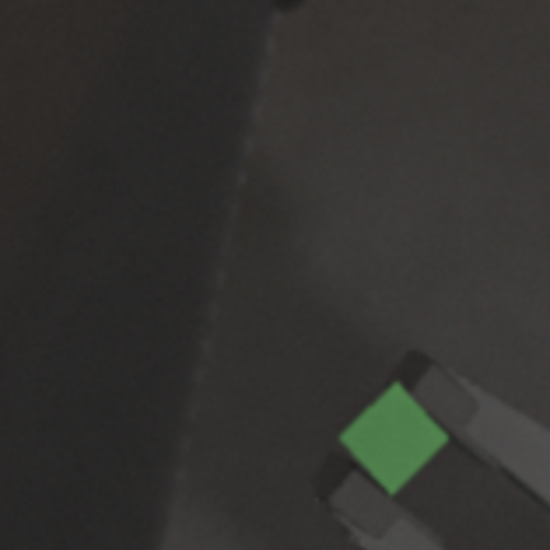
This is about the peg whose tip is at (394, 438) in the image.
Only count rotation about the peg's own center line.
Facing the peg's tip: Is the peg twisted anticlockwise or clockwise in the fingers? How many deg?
clockwise, 8 degrees
